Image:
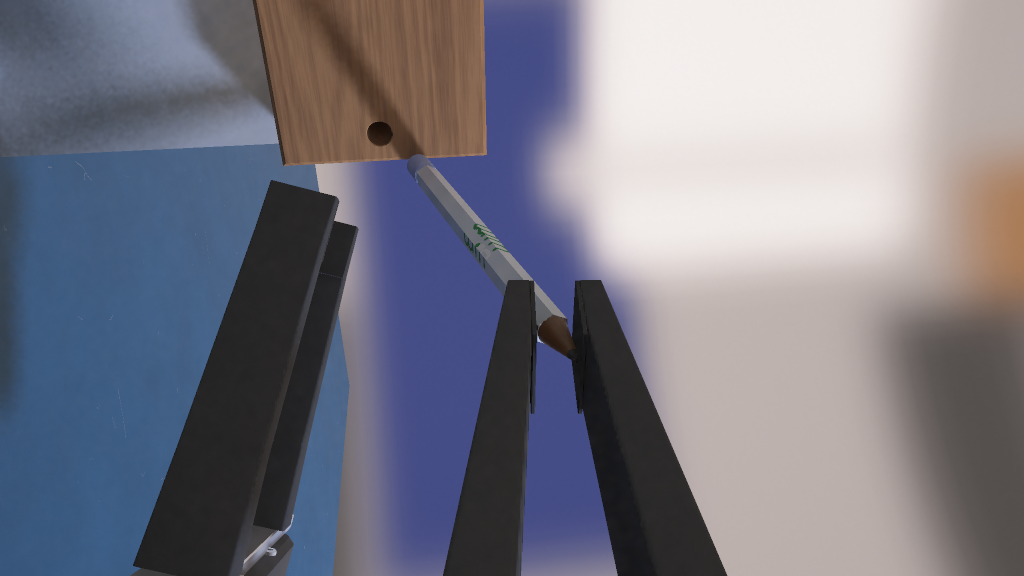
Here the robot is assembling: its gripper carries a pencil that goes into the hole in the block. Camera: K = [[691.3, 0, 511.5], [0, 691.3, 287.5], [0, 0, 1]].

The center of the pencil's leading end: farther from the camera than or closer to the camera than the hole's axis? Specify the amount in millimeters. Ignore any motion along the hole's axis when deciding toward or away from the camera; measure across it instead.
11.8 mm farther
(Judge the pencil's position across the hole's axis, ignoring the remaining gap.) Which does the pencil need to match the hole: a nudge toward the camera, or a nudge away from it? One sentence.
It needs a nudge toward the camera.
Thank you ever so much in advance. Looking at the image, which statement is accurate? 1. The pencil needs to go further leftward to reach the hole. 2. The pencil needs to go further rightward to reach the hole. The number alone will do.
1
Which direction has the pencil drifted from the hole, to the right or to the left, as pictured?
It has drifted to the right.
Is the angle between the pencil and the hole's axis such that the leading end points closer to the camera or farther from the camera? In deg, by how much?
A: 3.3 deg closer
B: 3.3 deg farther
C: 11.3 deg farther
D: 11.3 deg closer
B
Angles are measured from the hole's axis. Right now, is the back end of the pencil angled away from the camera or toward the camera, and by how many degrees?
Toward the camera, 3.3 degrees
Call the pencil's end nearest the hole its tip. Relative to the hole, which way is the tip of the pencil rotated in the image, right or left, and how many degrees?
Left, 12.7 degrees
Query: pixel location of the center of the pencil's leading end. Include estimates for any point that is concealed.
[417, 164]
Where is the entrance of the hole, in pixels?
[379, 133]
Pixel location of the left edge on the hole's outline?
[366, 133]
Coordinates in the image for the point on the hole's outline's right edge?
[391, 134]
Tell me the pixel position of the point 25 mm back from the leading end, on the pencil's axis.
[435, 186]
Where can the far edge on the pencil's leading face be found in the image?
[417, 173]
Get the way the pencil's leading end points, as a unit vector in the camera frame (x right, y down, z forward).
[-0.36, -0.45, 0.81]
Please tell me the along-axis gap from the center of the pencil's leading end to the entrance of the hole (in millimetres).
0.9
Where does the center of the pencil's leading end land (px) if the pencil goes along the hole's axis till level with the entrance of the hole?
[417, 163]
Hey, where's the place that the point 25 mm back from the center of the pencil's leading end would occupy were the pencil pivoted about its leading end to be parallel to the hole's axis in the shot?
[419, 190]
